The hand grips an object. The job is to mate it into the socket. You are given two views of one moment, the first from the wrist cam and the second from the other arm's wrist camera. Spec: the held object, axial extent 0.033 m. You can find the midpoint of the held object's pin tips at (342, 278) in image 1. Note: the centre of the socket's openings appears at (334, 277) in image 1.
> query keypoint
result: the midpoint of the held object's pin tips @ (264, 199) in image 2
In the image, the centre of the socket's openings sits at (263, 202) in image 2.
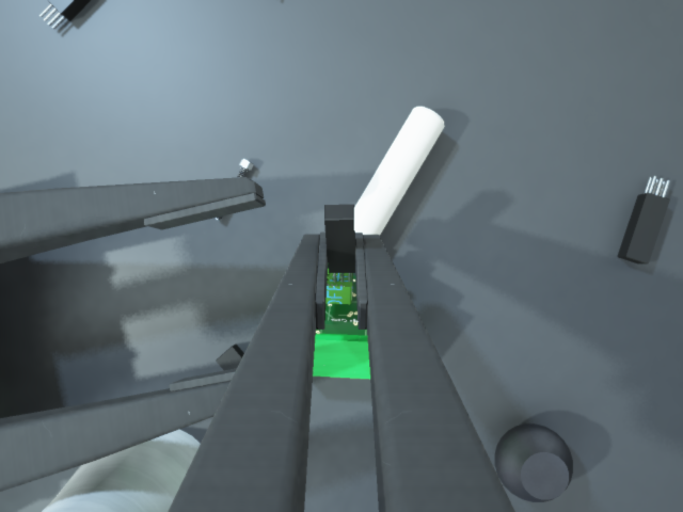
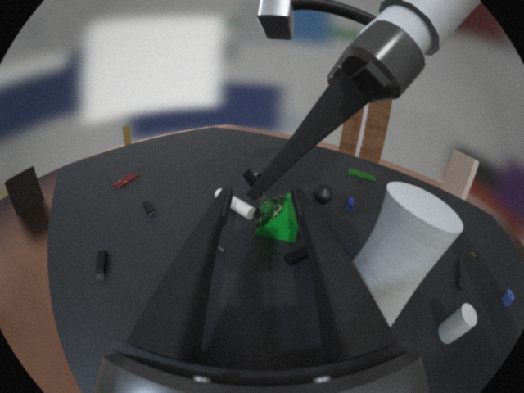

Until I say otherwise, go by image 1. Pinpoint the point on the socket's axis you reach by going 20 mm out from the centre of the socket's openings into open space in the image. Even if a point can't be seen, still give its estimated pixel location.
(333, 228)
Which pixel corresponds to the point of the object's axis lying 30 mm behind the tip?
(339, 217)
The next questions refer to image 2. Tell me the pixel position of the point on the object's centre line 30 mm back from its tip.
(247, 173)
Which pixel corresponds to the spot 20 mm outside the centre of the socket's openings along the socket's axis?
(247, 188)
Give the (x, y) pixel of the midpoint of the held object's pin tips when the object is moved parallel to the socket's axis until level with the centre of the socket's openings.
(265, 200)
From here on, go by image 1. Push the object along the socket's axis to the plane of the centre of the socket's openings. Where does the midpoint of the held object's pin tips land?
(342, 279)
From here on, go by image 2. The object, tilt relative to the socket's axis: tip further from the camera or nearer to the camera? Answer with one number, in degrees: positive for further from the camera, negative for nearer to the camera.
8
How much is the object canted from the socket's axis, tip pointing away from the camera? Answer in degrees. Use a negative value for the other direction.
8
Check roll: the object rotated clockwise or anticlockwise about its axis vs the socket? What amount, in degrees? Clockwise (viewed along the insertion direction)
Anticlockwise, 4 degrees
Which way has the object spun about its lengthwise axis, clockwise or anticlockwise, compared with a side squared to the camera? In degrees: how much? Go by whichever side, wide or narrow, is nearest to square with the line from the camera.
Hard to tell from this view: probably between 34 degrees clockwise and 39 degrees anticlockwise. A closer look or another angle would help.
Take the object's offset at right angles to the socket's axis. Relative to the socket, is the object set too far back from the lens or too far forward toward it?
Too far back from the lens, 1.8 mm.
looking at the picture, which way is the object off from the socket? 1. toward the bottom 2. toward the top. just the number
2
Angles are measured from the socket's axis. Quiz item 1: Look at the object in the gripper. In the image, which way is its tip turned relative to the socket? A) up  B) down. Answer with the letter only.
B
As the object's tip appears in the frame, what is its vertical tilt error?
Tip tilted down
